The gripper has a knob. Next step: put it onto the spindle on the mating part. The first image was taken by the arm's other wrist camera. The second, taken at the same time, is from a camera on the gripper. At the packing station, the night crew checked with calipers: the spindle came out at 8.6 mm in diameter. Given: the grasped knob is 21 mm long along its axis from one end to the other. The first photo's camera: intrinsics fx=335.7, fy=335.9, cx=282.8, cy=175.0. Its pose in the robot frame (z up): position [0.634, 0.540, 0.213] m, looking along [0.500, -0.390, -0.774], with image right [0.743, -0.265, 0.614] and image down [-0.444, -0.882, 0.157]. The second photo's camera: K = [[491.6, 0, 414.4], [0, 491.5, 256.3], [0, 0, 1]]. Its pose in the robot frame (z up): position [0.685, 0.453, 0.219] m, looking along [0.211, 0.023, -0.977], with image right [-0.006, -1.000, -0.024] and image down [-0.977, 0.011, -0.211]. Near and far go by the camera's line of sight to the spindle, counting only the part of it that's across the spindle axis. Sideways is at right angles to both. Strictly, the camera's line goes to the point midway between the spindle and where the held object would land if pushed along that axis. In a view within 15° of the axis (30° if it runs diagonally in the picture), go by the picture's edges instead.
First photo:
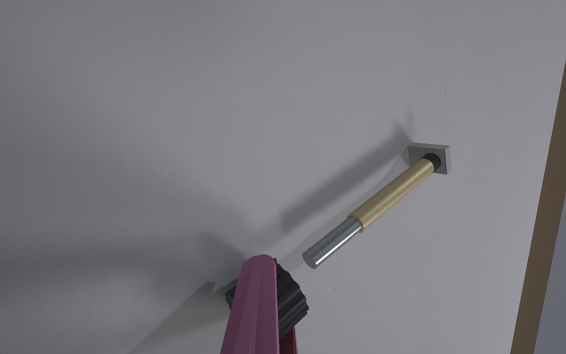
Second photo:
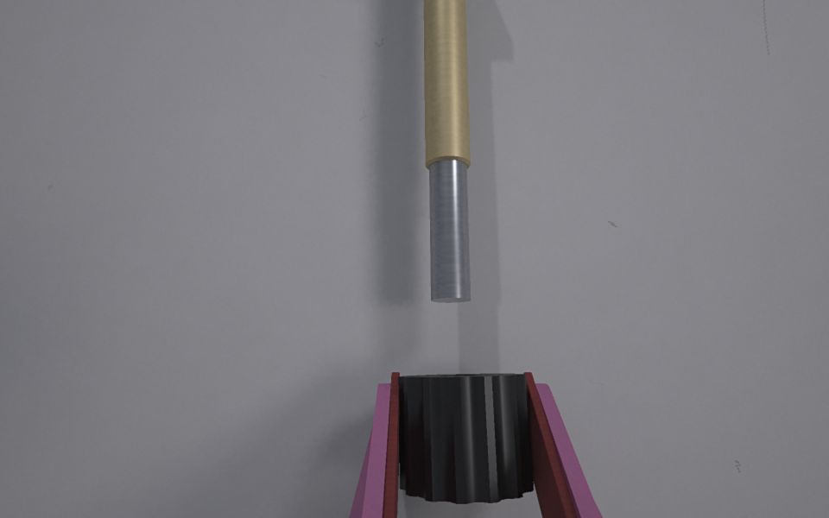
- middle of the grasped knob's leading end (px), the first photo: (286,287)
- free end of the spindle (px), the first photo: (309,260)
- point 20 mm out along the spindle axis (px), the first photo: (274,289)
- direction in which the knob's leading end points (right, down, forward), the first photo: [0.74, -0.46, 0.49]
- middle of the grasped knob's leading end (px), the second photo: (461,375)
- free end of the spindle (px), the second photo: (450,300)
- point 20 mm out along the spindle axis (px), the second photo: (452,396)
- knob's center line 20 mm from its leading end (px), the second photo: (465,479)
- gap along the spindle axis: 15.6 mm
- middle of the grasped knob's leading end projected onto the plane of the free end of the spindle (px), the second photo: (459,299)
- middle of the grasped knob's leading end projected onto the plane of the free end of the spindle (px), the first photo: (312,265)
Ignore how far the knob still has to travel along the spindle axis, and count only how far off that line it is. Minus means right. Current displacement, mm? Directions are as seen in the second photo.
-1.9 mm
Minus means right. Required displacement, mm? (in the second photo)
1.9 mm
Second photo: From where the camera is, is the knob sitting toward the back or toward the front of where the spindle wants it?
front
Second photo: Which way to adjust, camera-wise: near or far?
Far.
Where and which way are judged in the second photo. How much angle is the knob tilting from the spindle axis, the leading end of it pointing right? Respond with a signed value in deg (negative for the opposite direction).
-1
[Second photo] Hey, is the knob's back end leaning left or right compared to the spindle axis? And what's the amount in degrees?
right, 1°
